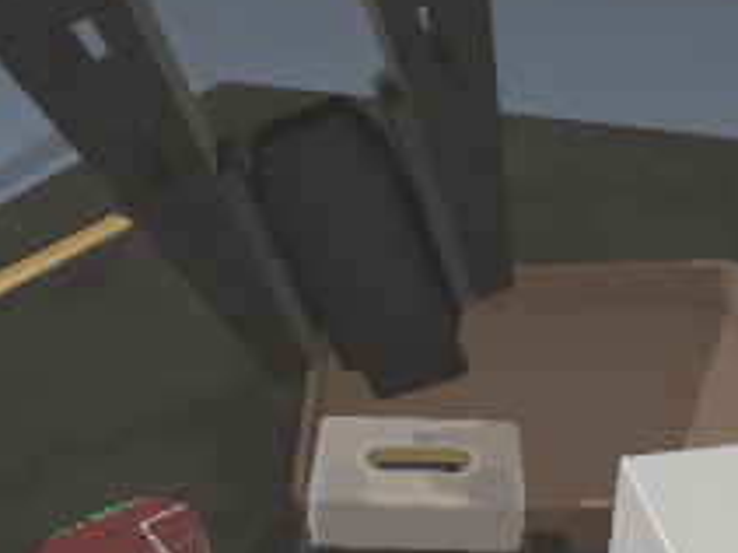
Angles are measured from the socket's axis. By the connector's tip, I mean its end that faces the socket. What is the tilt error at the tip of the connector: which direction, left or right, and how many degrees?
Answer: Right, 23°
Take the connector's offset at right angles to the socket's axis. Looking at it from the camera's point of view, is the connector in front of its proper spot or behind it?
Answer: behind
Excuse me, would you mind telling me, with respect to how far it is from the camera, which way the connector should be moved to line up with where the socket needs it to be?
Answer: Nearer the camera
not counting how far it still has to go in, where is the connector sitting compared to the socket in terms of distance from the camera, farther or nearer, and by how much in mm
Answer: farther, 6 mm
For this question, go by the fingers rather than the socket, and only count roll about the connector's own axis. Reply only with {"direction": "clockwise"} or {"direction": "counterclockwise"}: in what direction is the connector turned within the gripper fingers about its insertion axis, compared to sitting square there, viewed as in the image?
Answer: {"direction": "clockwise"}
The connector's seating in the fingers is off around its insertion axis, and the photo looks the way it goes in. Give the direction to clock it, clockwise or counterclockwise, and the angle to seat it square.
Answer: counterclockwise, 16°
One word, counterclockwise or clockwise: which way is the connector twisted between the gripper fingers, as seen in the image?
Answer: clockwise
